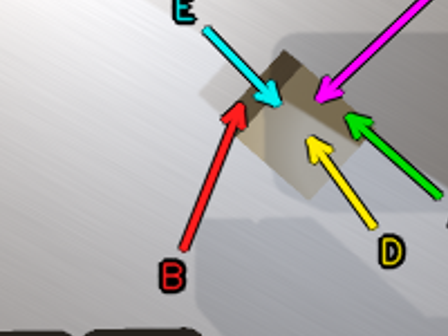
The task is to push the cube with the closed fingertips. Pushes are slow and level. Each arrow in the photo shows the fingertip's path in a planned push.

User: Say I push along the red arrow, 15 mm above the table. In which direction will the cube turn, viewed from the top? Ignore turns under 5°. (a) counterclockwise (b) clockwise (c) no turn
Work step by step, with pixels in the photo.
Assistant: The push goes from (183, 248) to (240, 106).
In the photo, it goes mostly up.
The center of mass is at (296, 122).
The push's line passes left of the center of mass.
Pushing up, left of the center of mass, turns it clockwise.
Answer: b
